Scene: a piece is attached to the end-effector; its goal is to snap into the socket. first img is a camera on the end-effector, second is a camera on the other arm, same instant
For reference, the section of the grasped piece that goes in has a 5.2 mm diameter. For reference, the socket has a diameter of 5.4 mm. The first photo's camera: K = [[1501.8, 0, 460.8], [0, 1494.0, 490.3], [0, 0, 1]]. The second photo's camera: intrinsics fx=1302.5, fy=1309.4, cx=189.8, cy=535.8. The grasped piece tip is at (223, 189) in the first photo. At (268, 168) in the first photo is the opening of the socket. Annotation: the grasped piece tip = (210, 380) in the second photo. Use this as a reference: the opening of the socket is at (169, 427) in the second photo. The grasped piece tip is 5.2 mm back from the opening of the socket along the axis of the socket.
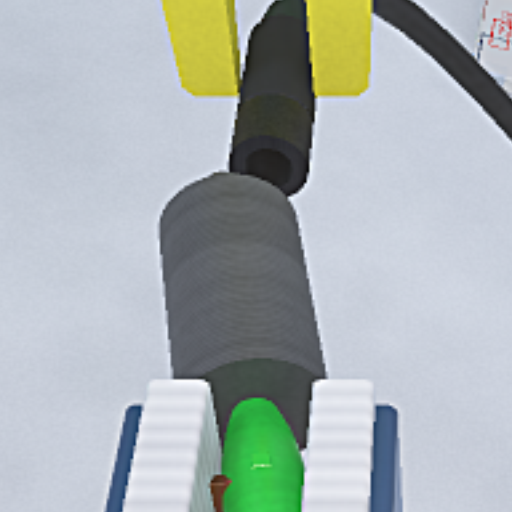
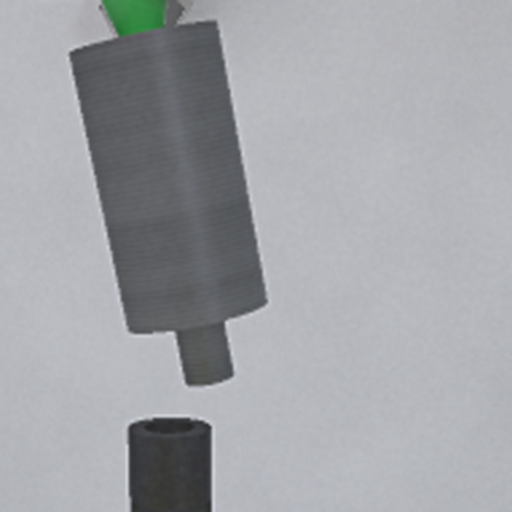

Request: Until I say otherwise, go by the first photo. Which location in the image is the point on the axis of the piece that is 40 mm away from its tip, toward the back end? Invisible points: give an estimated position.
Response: (262, 466)
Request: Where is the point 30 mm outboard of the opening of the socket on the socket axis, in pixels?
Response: (242, 360)
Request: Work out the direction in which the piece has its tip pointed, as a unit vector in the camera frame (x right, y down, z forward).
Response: [-0.19, -0.75, 0.63]
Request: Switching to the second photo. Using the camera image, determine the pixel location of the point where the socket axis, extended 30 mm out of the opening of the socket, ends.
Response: (165, 125)
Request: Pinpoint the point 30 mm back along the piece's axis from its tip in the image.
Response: (150, 74)
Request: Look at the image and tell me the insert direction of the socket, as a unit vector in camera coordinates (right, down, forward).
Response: [0.01, 0.95, 0.32]
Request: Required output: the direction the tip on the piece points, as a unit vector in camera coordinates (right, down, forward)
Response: [0.20, 0.93, 0.30]
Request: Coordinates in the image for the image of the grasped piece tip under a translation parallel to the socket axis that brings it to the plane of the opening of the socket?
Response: (210, 429)
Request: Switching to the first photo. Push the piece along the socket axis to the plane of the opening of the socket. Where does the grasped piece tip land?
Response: (228, 160)
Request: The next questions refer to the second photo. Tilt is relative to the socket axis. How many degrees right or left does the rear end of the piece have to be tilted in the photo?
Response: 11° right.
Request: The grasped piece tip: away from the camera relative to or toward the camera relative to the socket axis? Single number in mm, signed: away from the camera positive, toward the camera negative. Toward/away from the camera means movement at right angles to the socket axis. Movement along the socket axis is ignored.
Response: -1.3
